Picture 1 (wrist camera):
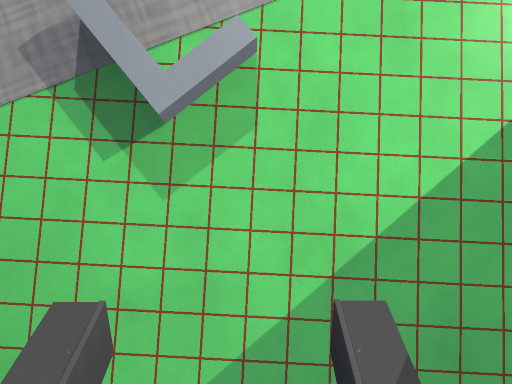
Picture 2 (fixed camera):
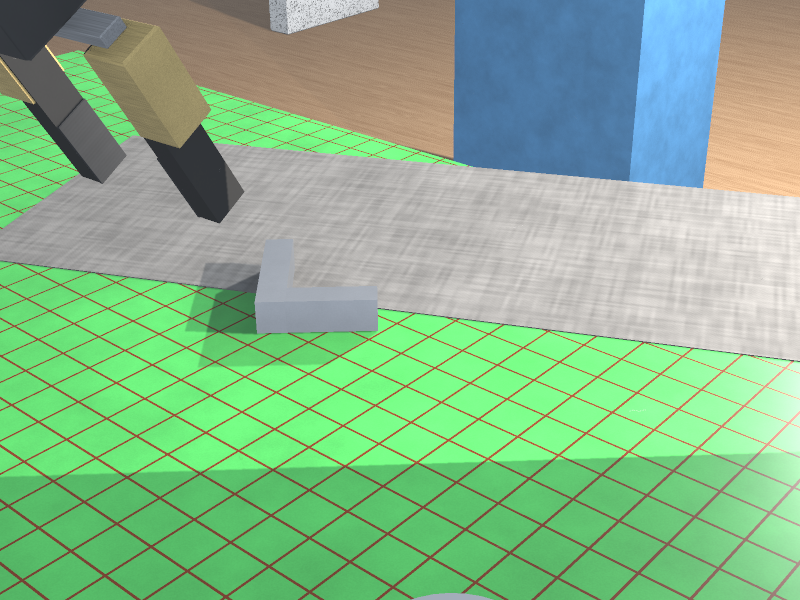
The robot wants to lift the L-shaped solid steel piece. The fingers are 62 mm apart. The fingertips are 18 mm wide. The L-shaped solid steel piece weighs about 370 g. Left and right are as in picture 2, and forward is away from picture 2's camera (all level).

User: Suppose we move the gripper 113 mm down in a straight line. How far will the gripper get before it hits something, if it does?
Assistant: All the way
